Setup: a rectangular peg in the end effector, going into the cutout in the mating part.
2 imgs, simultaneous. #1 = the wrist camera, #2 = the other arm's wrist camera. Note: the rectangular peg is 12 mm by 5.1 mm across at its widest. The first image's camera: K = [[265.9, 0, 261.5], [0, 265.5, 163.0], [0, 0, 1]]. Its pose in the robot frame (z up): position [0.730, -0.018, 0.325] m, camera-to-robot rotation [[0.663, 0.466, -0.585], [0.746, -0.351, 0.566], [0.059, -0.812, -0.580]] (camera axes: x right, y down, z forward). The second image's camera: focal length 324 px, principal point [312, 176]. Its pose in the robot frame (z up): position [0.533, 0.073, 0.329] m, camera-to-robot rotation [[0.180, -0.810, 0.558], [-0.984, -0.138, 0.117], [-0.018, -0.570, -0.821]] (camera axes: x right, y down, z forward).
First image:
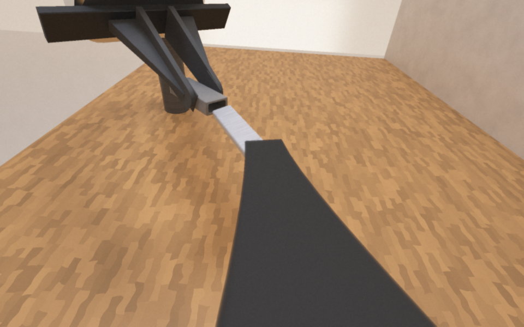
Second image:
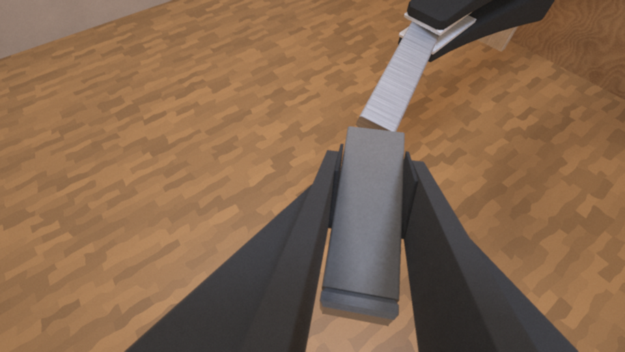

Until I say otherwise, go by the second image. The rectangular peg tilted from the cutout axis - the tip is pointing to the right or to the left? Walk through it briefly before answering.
Tip at [374, 129]
50 mm back along its center line: [419, 40]
If it were straight, that would be at [384, 34]
The difference has a component of 35.5 px to the right
At about 2.66 px/mm, that's 35.5 / 2.66 = 13.3 mm
Its rear end leans asin(13.3 / 50) = 15° that way, so its tip points to the left
So: Left

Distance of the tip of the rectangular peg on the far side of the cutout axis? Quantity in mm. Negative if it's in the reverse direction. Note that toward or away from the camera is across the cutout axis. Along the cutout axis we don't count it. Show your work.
The second image: tip at [374, 129], cutout at [374, 138]
The first image: tip at [222, 111], cutout at [217, 106]
Let g be the gap along the axis, d the offset away from the second image's camera, and s the offset to the right in the second image
s ≈ -0.1 mm
In the second image it looks 3.0 mm out along the axis: 0.76 g - 0.66 d = 3.0
In the first image it looks 4.0 mm out along the axis: 0.63 g + 0.43 d - 0.64 s = 4.0
Solving: g = 5.2 mm, d = 1.5 mm
So: 1.5

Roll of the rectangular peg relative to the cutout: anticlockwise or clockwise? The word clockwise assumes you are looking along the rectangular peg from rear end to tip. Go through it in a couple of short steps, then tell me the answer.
Across its tip, its midline runs from [357, 120] to [392, 138]
Matched to the cutout, that would run from [356, 123] to [393, 135]
So it's rolled about 12° anticlockwise
So: Anticlockwise

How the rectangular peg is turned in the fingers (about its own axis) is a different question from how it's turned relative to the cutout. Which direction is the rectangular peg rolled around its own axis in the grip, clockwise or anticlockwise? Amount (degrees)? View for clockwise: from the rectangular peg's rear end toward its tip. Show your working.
Across its tip, its midline runs from [357, 120] to [392, 138]
Square in the fingers, that would run from [356, 122] to [393, 136]
So it's rolled about 10° anticlockwise
So: 10 degrees anticlockwise
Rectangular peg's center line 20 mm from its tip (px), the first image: [234, 125]
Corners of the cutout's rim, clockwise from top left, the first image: [208, 104], [225, 99], [226, 108], [208, 113]
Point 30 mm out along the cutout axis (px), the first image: [247, 123]
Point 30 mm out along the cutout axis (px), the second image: [380, 72]
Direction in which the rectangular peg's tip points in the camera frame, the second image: [-0.44, 0.75, -0.49]
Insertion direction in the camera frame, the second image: [-0.18, 0.82, -0.54]
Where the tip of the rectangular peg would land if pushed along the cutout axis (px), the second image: [373, 142]
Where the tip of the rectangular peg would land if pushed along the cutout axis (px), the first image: [217, 108]

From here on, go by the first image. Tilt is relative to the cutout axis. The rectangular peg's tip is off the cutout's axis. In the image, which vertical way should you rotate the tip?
Down

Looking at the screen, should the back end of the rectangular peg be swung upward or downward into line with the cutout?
upward
